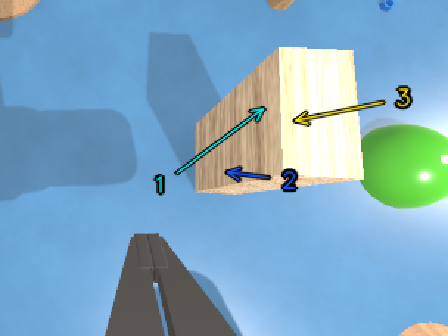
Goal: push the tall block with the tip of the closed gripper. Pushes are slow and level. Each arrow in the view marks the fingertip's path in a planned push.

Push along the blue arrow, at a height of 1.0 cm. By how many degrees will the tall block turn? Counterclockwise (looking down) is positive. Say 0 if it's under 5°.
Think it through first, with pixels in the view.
The push goes from [269, 177] to [227, 172].
In the view, it goes mostly left.
The center of mass is at [250, 142]. Projected to the push's height, it's at [219, 156].
The push's line passes below the center of mass.
Pushing left, below the center of mass, turns it clockwise.
Answer: -28
